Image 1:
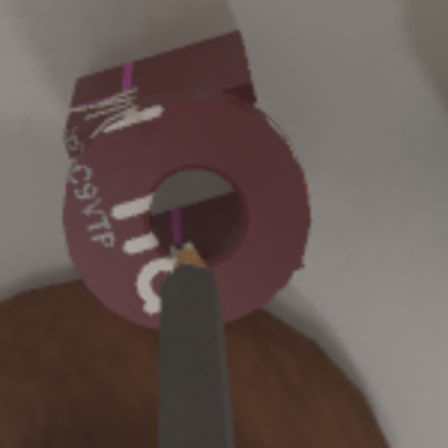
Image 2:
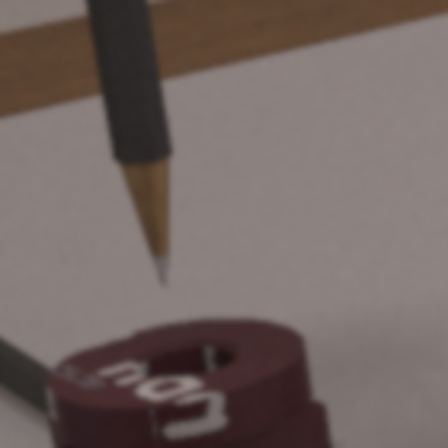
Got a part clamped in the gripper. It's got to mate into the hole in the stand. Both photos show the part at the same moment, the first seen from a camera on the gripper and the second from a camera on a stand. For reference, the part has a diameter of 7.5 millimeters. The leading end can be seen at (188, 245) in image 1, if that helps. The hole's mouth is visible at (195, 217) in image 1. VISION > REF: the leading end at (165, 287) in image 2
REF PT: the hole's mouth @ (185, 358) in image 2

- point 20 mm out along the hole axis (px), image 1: (198, 265)
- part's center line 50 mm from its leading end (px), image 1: (195, 399)
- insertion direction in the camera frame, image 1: [-0.09, -0.48, 0.87]
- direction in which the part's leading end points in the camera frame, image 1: [-0.09, -0.48, 0.87]
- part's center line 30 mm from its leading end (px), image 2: (127, 66)
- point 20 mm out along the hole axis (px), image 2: (161, 216)
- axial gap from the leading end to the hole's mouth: 10.5 mm
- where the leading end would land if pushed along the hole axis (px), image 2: (178, 361)
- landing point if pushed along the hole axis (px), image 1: (187, 221)
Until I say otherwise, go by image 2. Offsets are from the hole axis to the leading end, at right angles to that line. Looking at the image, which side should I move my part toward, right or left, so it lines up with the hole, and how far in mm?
Right, 1.0 mm
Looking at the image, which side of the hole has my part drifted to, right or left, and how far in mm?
Left, 1.0 mm
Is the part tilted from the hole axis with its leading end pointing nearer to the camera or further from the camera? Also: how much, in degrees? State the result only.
0 degrees
